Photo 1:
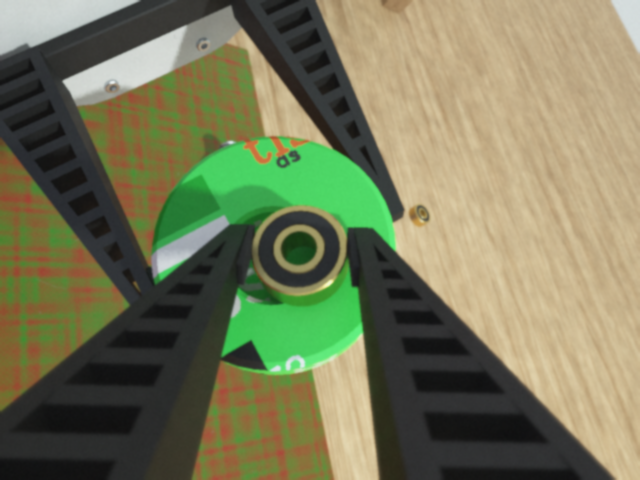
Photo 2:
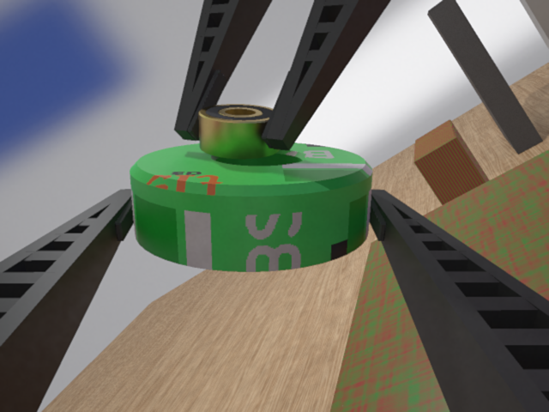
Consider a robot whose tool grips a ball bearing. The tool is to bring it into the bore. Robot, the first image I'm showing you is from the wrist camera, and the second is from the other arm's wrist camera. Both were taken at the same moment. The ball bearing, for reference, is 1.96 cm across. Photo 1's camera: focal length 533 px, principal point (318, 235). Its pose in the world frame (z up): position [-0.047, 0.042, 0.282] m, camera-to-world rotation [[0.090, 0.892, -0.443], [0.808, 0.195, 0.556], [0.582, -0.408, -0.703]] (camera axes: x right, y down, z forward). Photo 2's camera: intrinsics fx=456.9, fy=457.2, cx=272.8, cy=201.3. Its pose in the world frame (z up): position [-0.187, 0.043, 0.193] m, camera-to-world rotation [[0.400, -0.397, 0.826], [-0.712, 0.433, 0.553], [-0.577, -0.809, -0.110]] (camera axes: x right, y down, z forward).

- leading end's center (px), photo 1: (303, 262)
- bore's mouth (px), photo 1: (272, 254)
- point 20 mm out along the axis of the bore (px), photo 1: (265, 224)
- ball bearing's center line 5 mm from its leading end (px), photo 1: (300, 254)
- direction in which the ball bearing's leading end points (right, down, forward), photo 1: [0.07, 0.39, 0.92]
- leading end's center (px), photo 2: (239, 146)
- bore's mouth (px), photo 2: (259, 156)
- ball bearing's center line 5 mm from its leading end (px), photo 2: (240, 126)
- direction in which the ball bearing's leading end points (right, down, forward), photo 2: [-0.04, 0.92, 0.40]
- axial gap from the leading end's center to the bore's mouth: 1.4 mm
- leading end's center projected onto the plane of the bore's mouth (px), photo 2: (240, 152)
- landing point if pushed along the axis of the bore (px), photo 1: (303, 264)
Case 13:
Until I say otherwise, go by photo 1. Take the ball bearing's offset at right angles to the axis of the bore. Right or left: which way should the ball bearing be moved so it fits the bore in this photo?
left
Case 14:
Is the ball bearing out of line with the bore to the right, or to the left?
right
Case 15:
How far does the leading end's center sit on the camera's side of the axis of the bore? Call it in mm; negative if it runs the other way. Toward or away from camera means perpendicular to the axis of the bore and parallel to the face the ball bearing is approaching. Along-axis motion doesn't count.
3.2
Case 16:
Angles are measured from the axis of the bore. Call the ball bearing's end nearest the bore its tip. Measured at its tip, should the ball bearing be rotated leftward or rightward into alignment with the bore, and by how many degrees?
Leftward, 4.2°
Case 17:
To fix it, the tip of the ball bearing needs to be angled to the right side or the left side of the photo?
It needs to be angled to the left side.
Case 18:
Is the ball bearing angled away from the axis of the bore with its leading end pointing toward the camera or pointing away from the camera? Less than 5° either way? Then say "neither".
toward
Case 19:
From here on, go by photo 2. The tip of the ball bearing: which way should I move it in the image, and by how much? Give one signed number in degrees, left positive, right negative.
-1.6°
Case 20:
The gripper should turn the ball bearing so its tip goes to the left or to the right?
So the tip goes to the right.
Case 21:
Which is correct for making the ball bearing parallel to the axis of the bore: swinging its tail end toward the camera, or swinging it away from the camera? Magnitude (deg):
away, 7.3°
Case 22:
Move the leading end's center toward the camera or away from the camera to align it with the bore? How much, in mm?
toward, 5.4 mm
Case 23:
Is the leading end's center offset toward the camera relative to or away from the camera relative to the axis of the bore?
away
